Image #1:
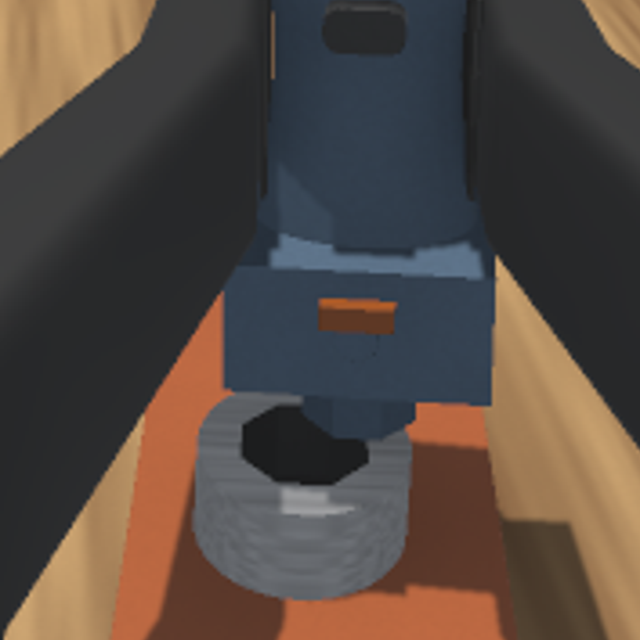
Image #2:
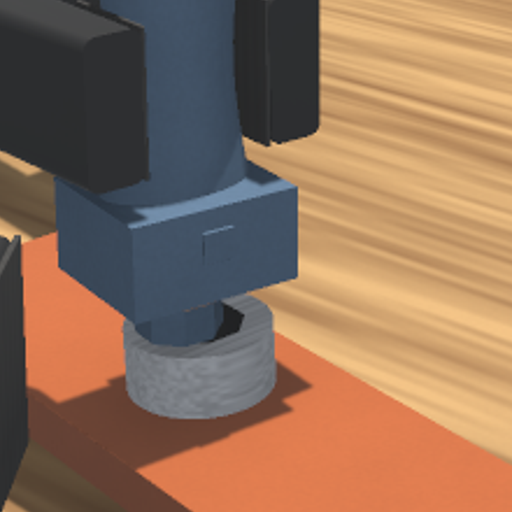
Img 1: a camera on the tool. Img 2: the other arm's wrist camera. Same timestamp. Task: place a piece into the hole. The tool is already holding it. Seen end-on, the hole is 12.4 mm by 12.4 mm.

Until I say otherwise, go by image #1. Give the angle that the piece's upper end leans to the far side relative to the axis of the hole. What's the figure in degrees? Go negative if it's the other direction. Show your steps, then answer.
Leading end at [359, 405]
30 mm back along its center line: [365, 132]
If it were straight, that would be at [377, 132]
The difference has a component of 0.6 px to the near side
At about 4.76 px/mm, that's 0.6 / 4.76 = 0.1 mm
Its upper end leans asin(0.1 / 30) = 0° that way
Answer: 0
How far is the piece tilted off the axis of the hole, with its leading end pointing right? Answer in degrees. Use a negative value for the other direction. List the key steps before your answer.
Leading end at [359, 405]
30 mm back along its center line: [365, 132]
If it were straight, that would be at [377, 132]
The difference has a component of 12.2 px left
At about 10.52 px/mm, that's 12.2 / 10.52 = 1.2 mm
Its upper end leans asin(1.2 / 30) = 2° that way, so its leading end points right
Answer: 2
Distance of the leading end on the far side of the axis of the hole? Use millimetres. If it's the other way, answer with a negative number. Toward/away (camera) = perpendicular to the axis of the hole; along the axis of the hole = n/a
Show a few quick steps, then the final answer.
Image #1: leading end at [359, 405], hole at [304, 443]
Image #2: leading end at [179, 328], hole at [198, 322]
Let g be the gap along the axis, d the offset away from image #1's camera, and s the offset to the right in image #1
s ≈ 5.2 mm
In image #1 it looks 3.8 mm out along the axis: 0.81 g + 0.59 d - 0.01 s = 3.8
In image #2 it looks -0.7 mm out along the axis: 0.89 g - 0.39 d - 0.23 s = -0.7
Solving: g = 2.1 mm, d = 3.6 mm
Answer: 3.6
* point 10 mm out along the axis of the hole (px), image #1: [309, 354]
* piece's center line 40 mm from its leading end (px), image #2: [171, 49]
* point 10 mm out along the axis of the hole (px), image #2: [194, 257]
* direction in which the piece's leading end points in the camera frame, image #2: [0.00, 0.95, 0.30]
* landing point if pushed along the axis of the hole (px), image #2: [180, 342]
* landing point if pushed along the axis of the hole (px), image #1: [358, 424]
